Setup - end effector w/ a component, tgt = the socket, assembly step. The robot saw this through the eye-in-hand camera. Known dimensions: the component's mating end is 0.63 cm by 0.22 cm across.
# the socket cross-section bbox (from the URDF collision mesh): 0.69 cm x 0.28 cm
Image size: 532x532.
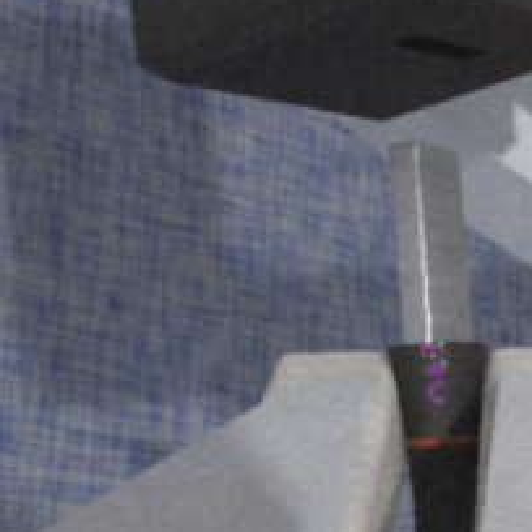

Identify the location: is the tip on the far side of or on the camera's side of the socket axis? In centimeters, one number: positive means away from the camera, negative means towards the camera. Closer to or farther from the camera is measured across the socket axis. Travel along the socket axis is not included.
0.27

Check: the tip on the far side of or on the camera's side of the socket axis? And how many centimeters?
far side, 0.27 cm

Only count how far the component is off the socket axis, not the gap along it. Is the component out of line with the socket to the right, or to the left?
left

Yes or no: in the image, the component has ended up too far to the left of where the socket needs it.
Yes

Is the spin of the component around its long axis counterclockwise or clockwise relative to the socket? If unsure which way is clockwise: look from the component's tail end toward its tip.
clockwise

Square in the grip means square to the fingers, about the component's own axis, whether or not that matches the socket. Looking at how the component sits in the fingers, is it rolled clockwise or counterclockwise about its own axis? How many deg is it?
counterclockwise, 24°

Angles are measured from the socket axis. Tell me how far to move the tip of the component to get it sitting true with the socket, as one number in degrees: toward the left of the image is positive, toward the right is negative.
2°

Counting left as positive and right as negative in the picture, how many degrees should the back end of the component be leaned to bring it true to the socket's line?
-2°

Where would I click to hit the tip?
x=424, y=149

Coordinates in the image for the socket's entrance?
x=438, y=50

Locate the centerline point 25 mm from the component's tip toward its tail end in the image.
x=450, y=512

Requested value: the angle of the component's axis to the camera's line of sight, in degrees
78°

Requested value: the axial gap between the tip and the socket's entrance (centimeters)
0.58 cm

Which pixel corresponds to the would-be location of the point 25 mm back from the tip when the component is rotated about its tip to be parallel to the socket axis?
x=460, y=511

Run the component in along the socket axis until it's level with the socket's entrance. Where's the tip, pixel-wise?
x=416, y=63
